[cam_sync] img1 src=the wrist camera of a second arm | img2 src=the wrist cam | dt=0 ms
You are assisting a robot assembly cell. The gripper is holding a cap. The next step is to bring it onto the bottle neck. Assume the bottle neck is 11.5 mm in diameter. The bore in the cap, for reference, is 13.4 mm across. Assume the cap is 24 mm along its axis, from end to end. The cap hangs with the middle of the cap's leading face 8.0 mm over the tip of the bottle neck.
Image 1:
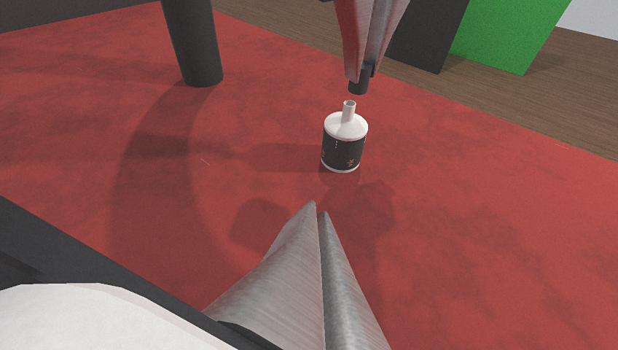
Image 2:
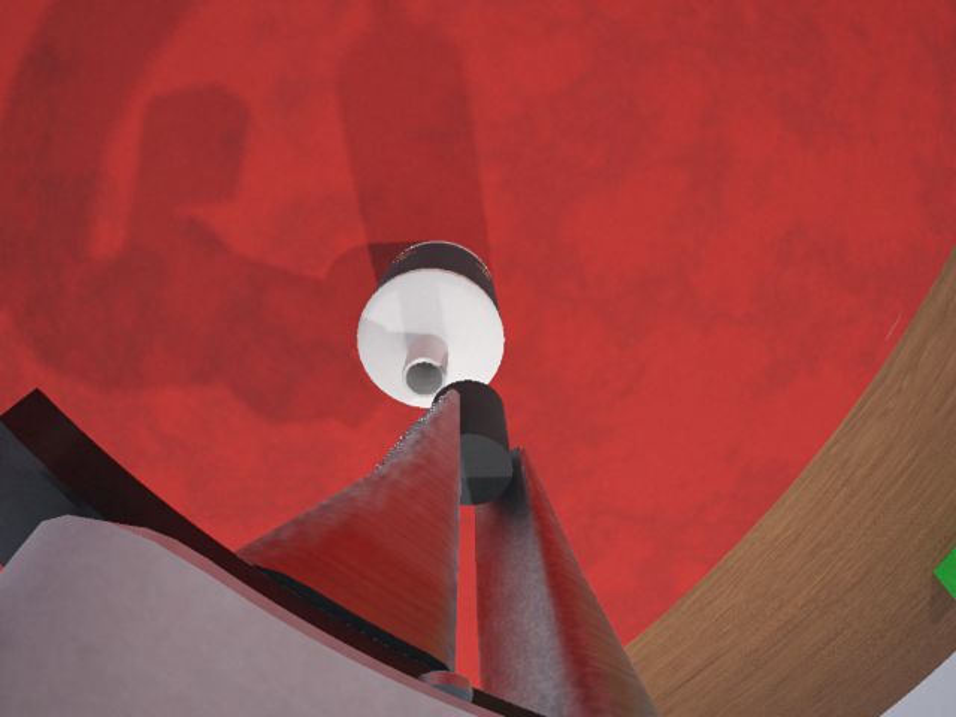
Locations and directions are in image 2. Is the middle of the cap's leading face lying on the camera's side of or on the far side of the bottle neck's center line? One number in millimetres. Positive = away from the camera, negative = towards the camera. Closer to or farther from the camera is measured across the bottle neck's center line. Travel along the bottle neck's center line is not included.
4.3
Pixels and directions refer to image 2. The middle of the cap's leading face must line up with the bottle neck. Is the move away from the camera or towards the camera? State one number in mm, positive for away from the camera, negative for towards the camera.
-4.3
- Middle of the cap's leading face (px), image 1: (357, 90)
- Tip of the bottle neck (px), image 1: (349, 103)
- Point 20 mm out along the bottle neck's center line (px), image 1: (353, 83)
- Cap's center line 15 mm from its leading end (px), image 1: (360, 74)
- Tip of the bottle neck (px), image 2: (424, 378)
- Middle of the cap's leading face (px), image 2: (467, 412)
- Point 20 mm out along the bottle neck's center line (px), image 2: (417, 418)
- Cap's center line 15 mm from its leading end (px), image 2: (467, 446)
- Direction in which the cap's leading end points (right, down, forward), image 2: [-0.02, -0.40, 0.92]
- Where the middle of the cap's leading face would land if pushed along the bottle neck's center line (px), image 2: (467, 397)
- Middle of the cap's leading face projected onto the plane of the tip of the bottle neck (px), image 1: (355, 97)
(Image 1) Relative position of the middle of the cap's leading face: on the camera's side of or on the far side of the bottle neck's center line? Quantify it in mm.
11.1 mm to the far side
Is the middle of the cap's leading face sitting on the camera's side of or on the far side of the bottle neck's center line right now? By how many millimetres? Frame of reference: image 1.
11.1 mm to the far side
